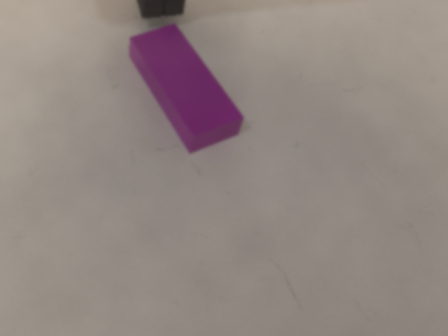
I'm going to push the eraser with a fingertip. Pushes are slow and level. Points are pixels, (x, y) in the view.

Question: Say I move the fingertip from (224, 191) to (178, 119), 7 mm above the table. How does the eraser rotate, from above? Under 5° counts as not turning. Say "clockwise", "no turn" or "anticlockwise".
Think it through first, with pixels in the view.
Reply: In the view, it goes mostly up.
The center of mass is at (181, 84).
The push's line passes left of the center of mass.
Pushing up, left of the center of mass, turns it clockwise.
Answer: clockwise
